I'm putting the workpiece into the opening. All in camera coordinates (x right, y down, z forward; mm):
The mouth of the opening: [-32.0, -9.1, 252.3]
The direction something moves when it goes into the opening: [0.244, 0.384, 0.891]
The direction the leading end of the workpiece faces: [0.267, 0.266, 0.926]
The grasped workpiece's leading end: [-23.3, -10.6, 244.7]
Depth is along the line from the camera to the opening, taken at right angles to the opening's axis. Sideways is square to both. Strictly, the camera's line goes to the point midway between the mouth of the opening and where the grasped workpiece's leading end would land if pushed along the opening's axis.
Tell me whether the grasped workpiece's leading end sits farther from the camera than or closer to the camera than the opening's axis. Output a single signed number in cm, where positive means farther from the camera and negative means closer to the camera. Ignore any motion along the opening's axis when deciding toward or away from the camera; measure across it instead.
-0.75
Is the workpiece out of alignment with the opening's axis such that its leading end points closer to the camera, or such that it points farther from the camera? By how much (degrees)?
5 deg farther
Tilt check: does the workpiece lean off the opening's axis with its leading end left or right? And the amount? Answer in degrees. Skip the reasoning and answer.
5 deg right
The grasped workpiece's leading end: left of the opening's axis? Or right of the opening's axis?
right
